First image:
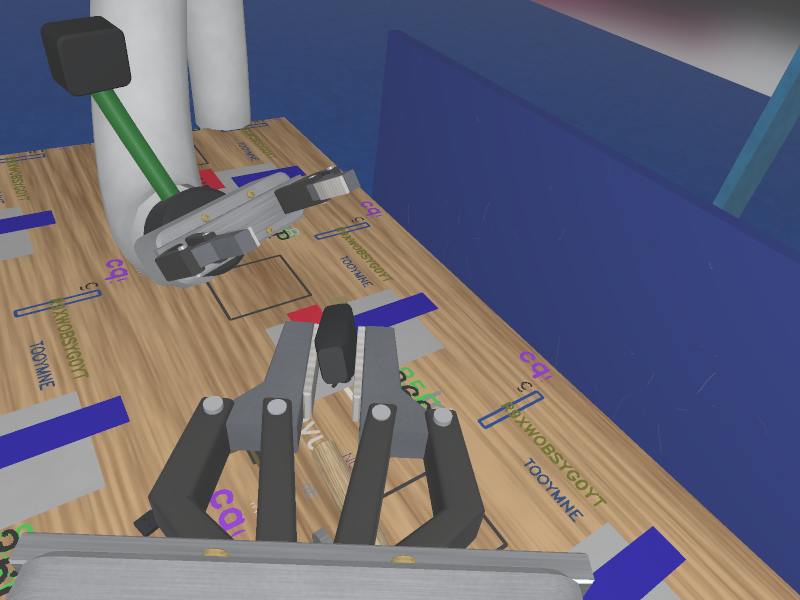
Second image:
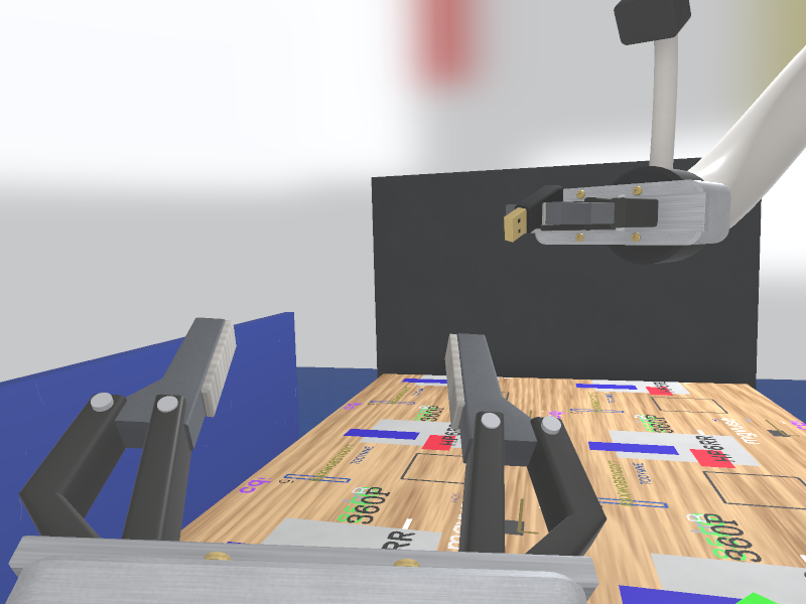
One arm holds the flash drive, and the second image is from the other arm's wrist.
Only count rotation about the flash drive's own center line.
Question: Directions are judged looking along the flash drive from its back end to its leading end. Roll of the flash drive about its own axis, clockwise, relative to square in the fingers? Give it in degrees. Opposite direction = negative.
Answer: -14
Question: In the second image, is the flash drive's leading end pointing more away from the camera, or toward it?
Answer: toward
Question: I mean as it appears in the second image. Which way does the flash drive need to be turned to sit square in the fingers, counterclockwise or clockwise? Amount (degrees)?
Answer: counterclockwise, 14°
